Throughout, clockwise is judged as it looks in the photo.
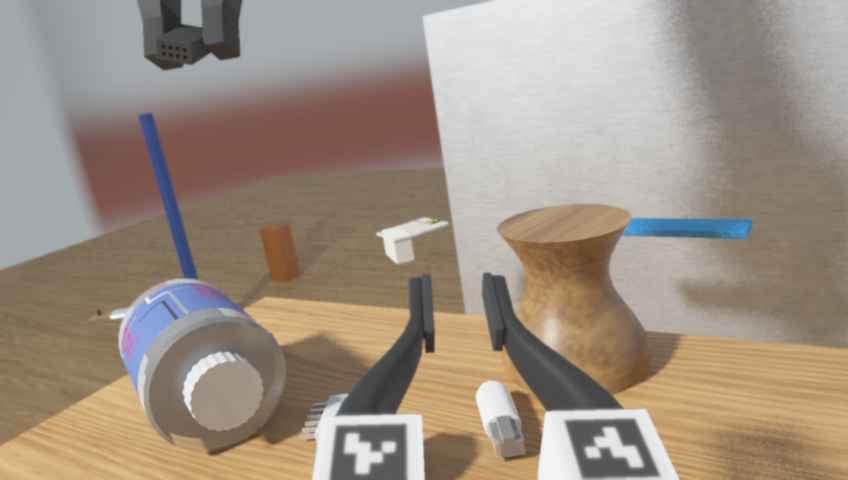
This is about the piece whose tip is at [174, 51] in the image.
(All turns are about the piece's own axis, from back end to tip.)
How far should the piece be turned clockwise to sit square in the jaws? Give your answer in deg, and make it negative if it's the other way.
-19
